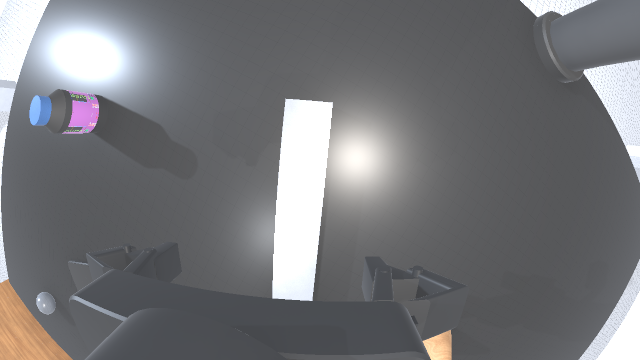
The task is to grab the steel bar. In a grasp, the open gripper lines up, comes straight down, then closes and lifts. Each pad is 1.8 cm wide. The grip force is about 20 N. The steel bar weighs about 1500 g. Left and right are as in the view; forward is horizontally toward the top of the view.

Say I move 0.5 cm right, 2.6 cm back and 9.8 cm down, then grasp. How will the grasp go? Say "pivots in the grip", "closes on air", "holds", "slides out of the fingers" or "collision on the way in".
holds
